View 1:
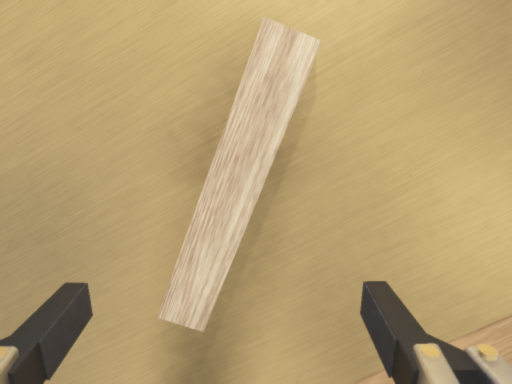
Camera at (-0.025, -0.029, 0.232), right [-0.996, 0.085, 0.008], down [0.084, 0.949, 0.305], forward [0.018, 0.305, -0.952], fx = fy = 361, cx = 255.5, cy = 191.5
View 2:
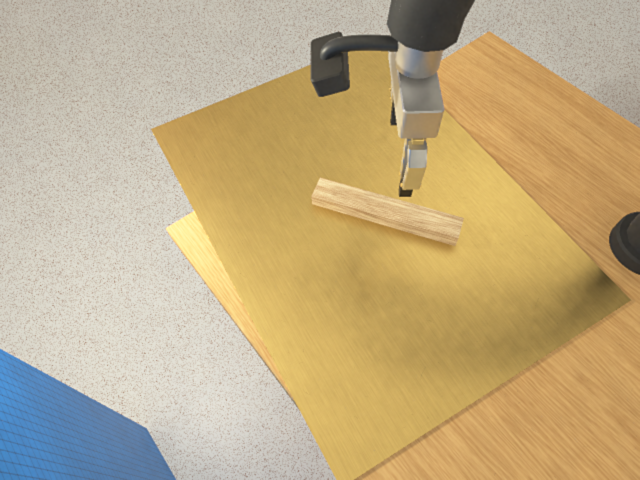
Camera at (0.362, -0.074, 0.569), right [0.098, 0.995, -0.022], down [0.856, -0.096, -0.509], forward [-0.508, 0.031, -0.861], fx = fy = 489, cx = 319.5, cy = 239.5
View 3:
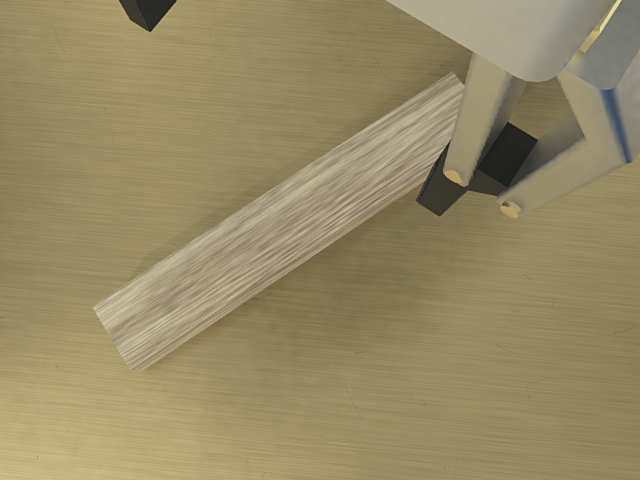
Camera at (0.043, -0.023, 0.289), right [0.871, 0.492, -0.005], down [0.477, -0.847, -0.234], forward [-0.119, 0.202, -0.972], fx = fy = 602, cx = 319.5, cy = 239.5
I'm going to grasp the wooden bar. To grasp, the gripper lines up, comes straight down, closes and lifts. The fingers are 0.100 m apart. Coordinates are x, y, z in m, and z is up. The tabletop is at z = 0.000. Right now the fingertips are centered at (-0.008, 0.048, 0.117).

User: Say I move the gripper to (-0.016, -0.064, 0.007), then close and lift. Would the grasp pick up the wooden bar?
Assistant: No.
